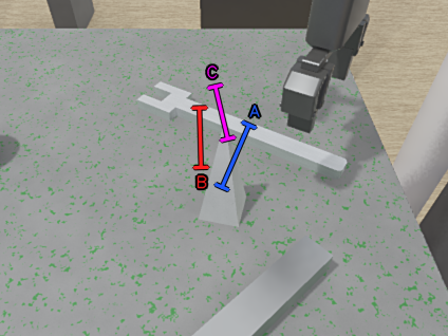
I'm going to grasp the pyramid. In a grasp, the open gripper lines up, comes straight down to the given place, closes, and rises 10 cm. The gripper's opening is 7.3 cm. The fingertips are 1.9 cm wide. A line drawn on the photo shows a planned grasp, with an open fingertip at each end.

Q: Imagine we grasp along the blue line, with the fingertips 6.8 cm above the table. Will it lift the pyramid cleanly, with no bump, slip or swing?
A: Yes
